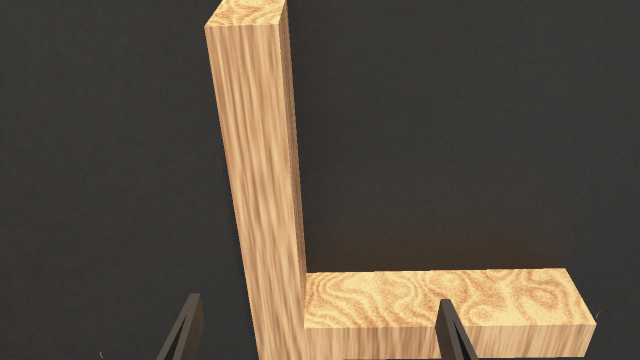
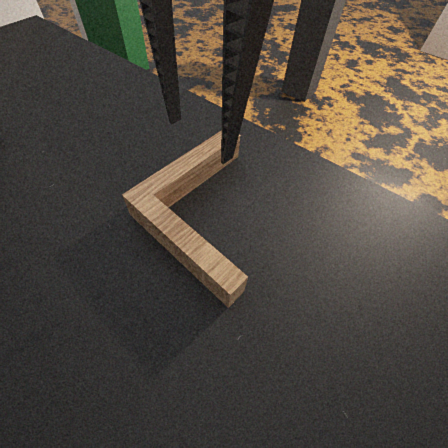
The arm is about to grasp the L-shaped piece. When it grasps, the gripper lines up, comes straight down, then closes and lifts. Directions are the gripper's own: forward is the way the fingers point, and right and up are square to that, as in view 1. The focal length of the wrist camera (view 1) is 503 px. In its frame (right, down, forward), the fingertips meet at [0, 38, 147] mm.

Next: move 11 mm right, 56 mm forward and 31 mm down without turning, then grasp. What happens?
A finger hits the L-shaped piece on the way in.

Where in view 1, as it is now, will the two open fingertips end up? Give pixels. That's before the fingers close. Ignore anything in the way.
[264, 258] and [428, 261]

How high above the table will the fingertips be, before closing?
18 mm
